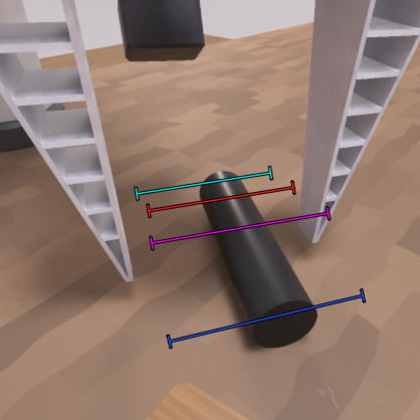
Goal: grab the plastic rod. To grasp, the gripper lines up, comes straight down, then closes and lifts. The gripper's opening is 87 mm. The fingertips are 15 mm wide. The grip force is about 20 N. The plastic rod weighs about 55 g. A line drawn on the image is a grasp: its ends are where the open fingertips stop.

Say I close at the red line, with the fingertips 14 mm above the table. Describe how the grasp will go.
It's held firmly, and lifts cleanly.
